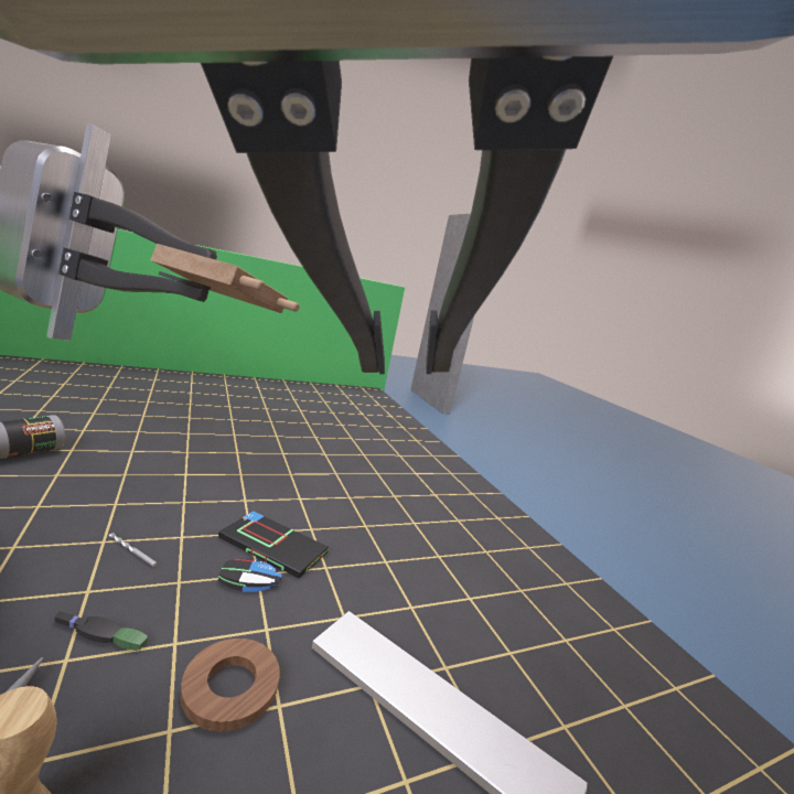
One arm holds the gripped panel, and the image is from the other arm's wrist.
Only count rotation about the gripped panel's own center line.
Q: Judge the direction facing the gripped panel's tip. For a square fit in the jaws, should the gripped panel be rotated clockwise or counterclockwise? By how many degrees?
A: counterclockwise, 10°
